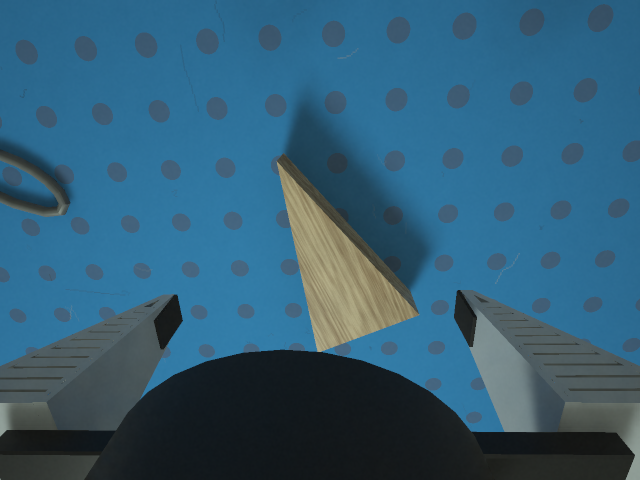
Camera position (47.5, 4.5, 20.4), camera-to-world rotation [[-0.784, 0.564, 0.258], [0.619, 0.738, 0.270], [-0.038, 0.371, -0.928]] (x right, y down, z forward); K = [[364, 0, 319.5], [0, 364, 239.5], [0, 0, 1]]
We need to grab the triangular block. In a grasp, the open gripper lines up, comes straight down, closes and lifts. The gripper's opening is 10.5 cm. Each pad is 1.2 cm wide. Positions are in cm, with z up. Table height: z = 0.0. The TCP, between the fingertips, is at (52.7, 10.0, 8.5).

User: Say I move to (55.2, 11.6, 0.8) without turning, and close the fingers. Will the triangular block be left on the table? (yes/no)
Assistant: yes

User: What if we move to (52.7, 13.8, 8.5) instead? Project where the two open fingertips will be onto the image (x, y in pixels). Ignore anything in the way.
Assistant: (246, 370) and (504, 369)

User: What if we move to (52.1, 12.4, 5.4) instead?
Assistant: (250, 299) and (472, 296)

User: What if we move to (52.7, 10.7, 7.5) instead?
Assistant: (201, 305) and (455, 302)

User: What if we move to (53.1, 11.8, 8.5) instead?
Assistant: (204, 344) and (468, 342)

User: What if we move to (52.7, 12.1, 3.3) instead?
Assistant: (247, 282) and (445, 278)

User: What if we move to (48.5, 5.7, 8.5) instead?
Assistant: (175, 152) and (503, 140)

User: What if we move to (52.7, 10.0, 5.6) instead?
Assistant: (205, 273) and (434, 268)
